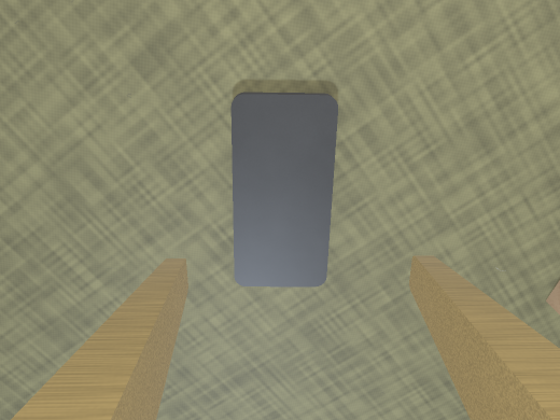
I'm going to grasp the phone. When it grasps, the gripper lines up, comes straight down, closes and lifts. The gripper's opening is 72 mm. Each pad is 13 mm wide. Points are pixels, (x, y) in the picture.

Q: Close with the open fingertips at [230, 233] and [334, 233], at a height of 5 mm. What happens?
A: It's held firmly, and lifts cleanly.
